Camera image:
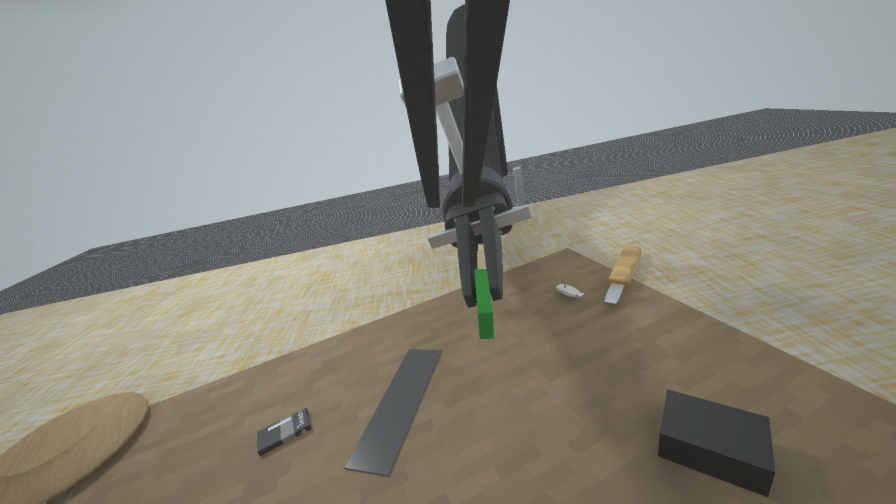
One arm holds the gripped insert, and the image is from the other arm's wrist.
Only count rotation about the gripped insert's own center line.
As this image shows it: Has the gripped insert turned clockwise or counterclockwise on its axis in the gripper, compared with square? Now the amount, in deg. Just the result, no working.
clockwise, 14°
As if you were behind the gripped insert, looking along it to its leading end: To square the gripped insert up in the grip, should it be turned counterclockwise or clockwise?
clockwise
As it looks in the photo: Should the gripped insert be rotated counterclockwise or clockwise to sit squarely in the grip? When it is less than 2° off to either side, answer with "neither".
counterclockwise
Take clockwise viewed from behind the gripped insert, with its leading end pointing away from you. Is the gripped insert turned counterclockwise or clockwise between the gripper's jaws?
counterclockwise
